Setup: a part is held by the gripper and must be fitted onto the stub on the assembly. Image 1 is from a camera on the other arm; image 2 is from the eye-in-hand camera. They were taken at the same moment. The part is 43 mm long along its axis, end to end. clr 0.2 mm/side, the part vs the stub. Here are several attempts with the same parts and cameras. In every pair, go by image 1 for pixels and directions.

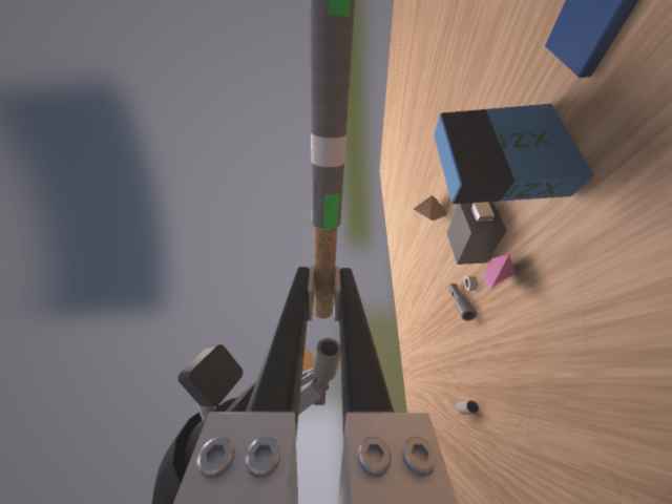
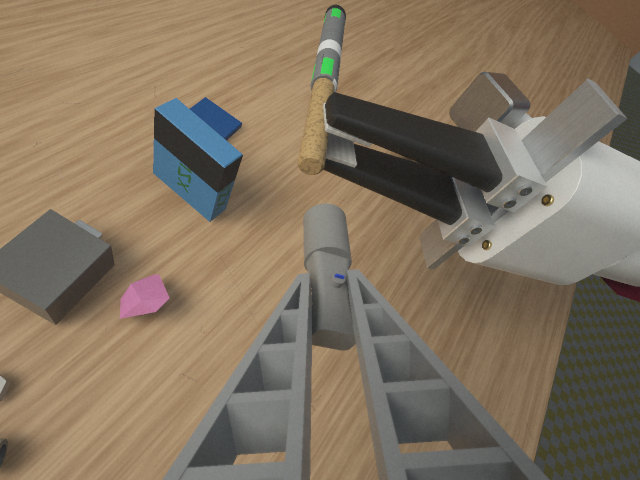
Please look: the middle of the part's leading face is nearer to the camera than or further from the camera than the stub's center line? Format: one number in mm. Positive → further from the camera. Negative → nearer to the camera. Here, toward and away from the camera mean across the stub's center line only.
-8.5

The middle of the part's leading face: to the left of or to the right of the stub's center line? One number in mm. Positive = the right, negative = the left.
3.7

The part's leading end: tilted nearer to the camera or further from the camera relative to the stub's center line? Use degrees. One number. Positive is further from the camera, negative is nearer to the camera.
6

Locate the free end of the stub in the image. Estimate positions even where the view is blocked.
[323, 312]

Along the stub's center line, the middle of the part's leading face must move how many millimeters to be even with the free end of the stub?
18.0 mm

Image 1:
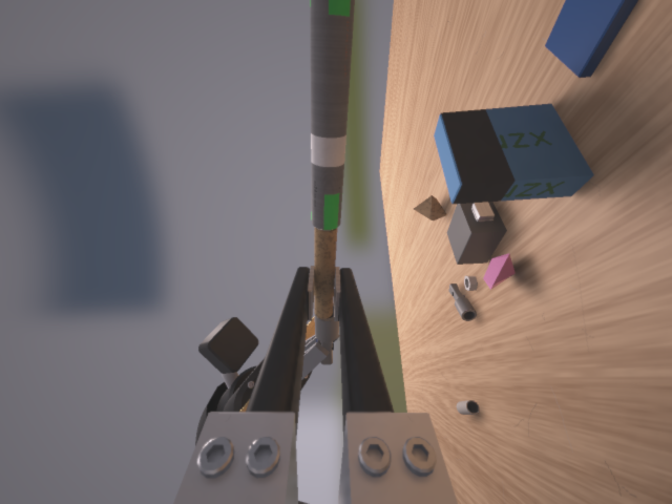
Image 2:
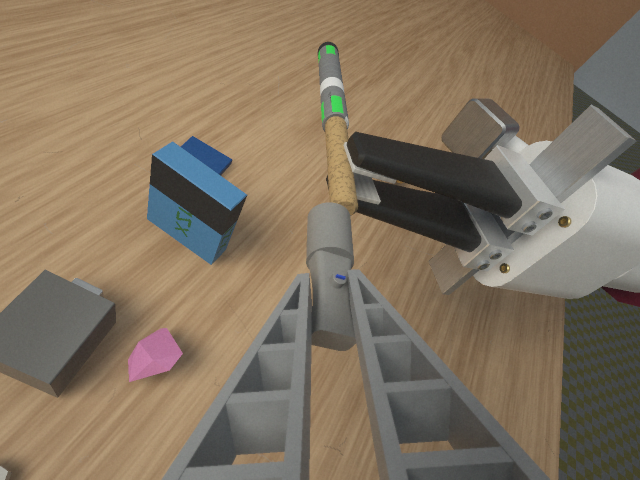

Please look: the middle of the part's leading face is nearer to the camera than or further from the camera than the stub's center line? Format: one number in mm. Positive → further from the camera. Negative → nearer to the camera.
5.0

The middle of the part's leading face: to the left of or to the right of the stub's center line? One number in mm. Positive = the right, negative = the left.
1.9

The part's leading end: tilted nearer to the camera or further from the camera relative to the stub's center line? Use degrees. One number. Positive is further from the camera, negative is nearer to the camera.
-1

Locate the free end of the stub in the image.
[323, 312]

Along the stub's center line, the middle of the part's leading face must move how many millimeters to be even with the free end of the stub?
4.3 mm
